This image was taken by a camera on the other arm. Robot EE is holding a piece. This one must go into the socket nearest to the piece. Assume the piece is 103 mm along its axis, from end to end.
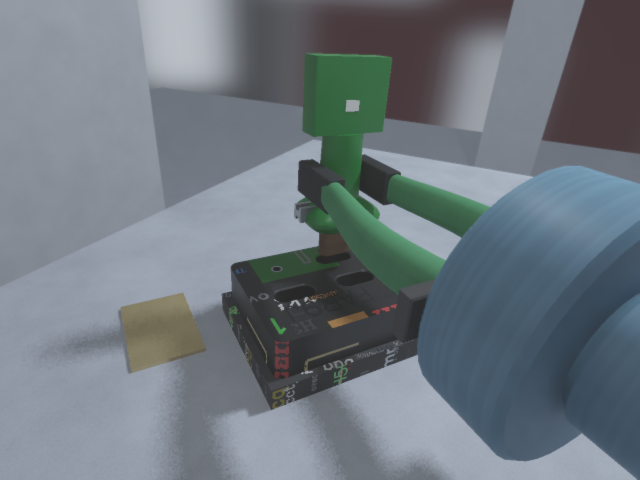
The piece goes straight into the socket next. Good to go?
Yes. It's lined up and straight, so guide it straight in.
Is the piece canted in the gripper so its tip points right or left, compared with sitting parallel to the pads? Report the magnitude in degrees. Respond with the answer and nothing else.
0 deg
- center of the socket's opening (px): (333, 256)
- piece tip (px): (333, 251)
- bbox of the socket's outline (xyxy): [315, 250, 350, 263]
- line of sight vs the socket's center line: 60 deg
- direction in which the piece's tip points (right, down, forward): [-0.05, 0.88, 0.47]
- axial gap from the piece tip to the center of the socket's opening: 3.7 mm
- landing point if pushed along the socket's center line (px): (333, 256)
